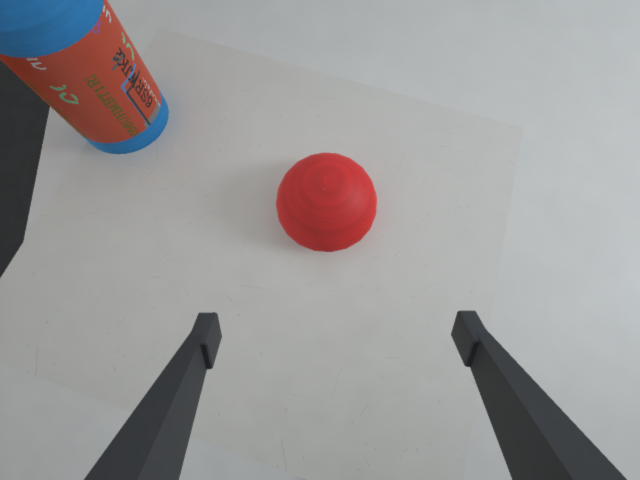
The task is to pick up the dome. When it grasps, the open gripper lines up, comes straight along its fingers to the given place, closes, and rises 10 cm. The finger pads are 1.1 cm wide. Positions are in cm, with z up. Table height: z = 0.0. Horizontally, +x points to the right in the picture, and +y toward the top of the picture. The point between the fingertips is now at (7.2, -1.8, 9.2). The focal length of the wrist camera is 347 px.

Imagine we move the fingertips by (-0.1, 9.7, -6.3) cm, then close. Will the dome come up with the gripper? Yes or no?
No

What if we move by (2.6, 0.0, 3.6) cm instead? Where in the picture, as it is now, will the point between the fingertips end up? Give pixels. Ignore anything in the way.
(430, 313)

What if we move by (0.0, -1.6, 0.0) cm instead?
(338, 365)
